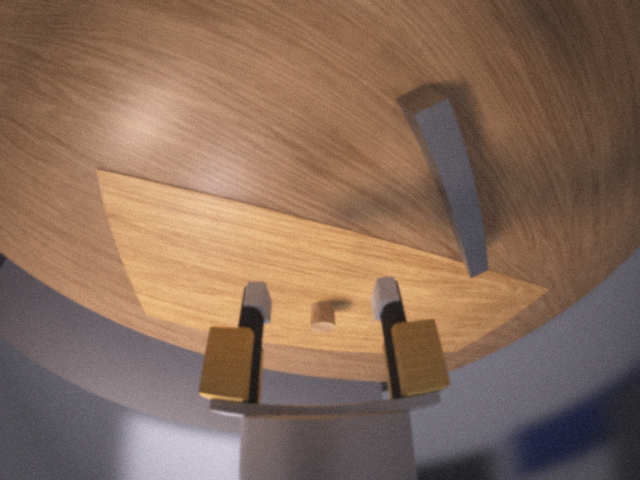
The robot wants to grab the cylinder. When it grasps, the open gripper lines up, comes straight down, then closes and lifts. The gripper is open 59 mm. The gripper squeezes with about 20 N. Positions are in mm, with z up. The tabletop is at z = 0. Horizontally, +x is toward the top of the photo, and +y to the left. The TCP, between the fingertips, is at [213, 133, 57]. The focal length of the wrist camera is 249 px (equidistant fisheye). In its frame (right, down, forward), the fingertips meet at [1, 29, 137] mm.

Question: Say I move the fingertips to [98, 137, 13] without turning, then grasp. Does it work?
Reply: Yes.
